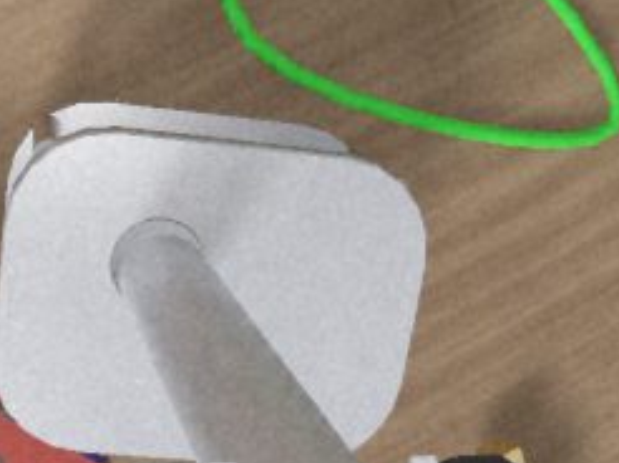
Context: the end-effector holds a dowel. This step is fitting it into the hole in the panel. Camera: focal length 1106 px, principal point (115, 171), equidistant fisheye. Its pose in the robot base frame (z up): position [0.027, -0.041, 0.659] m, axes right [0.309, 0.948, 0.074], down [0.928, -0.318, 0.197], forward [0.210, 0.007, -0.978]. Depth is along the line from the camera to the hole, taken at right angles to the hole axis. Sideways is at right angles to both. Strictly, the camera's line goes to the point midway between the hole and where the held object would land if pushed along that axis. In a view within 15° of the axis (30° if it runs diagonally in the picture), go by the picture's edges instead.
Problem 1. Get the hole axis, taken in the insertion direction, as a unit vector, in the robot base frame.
[0.00, 0.00, -1.00]

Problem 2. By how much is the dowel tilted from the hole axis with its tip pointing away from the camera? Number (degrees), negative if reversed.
-1

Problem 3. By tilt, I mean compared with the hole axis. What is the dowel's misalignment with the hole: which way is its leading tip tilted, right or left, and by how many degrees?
Left, 3 degrees

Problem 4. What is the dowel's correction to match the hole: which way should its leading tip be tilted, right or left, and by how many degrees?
Right, 3 degrees

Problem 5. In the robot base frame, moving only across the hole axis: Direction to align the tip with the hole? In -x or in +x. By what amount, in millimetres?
-x, 0.9 mm

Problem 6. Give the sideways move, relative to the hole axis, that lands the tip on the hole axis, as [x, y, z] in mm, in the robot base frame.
[-0.9, -0.1, 0.0]

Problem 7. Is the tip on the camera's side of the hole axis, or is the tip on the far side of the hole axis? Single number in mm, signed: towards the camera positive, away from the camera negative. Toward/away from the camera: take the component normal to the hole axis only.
-0.9

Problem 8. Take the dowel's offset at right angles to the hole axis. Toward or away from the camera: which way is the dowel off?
Away from the camera

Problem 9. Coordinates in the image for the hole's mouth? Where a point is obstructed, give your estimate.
(158, 264)

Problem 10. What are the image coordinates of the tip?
(163, 278)

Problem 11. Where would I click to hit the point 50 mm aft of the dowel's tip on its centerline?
(253, 429)

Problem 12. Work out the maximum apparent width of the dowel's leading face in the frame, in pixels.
90 px

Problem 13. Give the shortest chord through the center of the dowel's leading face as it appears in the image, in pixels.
84 px

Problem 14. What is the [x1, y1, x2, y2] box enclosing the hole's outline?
[113, 220, 203, 307]

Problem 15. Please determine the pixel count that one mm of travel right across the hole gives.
7.1

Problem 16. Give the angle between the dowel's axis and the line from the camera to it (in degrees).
20 degrees

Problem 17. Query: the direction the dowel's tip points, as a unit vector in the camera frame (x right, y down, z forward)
[-0.13, -0.20, 0.97]

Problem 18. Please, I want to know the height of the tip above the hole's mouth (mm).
3.9 mm

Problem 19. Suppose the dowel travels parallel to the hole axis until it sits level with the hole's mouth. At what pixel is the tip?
(160, 270)

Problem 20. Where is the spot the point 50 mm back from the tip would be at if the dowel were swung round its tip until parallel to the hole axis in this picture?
(224, 429)
